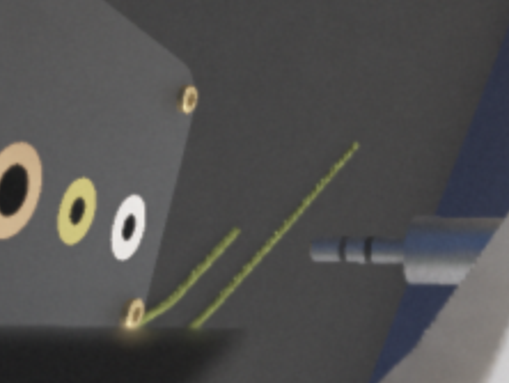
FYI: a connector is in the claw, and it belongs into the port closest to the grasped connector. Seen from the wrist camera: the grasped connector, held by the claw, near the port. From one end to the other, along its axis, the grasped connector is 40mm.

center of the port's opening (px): (77, 210)
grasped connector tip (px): (312, 248)
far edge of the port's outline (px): (84, 211)
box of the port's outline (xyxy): [68, 196, 85, 225]
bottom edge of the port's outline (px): (73, 225)
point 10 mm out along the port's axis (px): (149, 218)
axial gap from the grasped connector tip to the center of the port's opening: 34.3 mm
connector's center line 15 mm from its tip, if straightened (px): (421, 259)
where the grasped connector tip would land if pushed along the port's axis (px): (59, 223)

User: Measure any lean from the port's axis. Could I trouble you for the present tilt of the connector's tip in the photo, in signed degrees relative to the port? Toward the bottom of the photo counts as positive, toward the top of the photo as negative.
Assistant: +5°

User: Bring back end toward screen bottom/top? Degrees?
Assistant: Toward screen bottom, 5°

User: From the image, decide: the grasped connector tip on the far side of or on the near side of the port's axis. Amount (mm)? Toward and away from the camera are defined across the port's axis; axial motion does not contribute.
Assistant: 3.8 mm to the near side

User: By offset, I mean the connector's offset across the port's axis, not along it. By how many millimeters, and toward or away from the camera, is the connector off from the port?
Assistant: 3.8 mm toward the camera.
